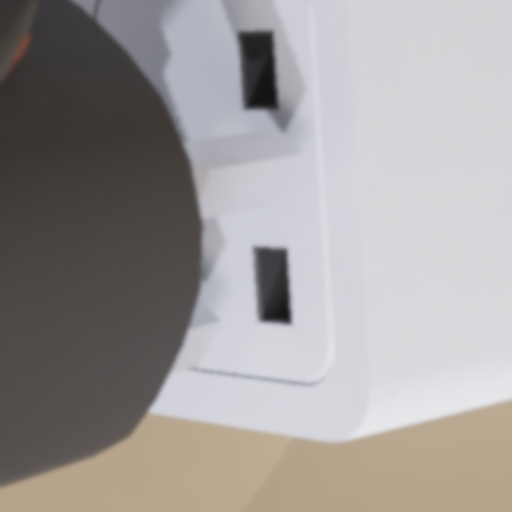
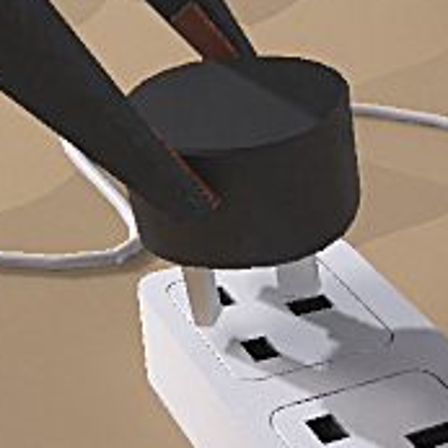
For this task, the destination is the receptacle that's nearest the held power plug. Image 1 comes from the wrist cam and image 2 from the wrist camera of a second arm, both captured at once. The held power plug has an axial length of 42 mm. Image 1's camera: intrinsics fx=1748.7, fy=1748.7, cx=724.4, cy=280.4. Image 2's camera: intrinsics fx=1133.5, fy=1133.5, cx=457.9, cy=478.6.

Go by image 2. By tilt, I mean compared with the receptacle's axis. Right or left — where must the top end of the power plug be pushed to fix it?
It must be pushed to the right.
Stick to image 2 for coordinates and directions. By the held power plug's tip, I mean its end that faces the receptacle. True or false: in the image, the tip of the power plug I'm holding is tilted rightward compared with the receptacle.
True
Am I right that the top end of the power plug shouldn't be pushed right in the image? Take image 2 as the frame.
No
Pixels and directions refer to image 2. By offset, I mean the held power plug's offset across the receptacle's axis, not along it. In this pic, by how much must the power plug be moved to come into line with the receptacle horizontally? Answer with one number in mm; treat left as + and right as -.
-2.6 mm
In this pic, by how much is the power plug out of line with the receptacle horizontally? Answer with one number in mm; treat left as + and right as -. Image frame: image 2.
+2.6 mm
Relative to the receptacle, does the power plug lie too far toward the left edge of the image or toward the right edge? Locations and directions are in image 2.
It lies too far toward the left edge.
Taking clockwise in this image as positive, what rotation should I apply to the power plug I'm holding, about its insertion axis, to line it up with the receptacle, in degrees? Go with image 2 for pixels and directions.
-38.6°
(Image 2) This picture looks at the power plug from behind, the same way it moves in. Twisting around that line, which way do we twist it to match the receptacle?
Counterclockwise.
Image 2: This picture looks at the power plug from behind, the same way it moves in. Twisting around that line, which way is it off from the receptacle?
Clockwise.
